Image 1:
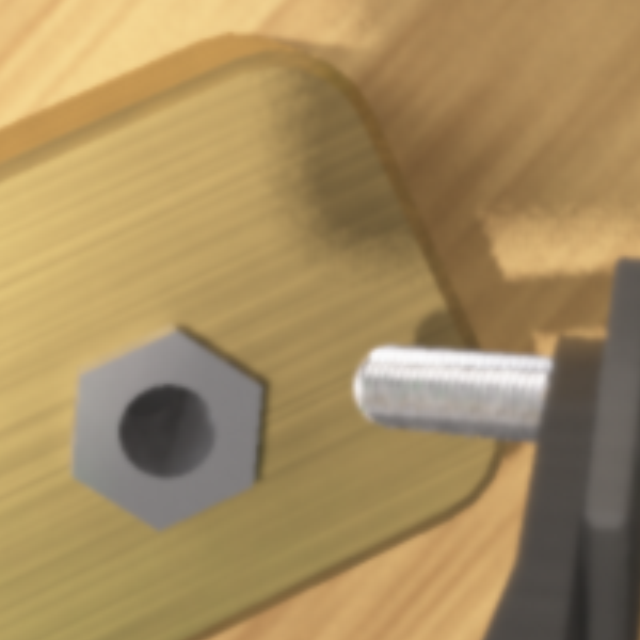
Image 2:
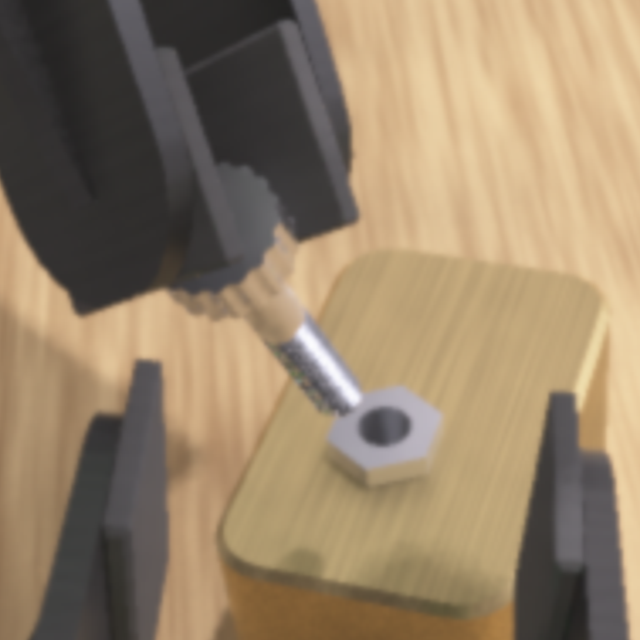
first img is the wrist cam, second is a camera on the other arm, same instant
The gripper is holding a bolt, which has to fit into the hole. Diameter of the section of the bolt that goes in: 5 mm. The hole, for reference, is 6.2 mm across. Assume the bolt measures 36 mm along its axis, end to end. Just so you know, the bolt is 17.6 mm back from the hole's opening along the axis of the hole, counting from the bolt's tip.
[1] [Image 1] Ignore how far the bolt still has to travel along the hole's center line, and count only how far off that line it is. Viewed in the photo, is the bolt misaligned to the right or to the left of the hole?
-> Right

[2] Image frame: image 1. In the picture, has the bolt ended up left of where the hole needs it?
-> No

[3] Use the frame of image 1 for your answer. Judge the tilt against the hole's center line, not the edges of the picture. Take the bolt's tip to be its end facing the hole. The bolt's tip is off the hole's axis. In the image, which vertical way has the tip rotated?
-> Down

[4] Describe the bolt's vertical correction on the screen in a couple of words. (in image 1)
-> Move it down

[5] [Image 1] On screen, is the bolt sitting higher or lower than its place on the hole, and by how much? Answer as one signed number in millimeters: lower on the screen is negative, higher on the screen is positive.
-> +5.4 mm

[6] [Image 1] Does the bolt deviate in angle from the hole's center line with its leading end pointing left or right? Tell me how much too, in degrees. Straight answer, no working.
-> Left, 24°
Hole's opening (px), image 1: [167, 431]
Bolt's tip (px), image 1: [387, 386]
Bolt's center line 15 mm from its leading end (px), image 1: [537, 399]
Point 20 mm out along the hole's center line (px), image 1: [197, 497]
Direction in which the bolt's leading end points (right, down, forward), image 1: [-0.67, -0.05, 0.74]
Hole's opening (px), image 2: [384, 426]
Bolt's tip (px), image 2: [338, 395]
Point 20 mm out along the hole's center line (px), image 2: [370, 292]
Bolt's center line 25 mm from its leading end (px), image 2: [256, 288]
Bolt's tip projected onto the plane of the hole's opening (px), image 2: [353, 511]
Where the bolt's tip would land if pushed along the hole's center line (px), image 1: [343, 339]
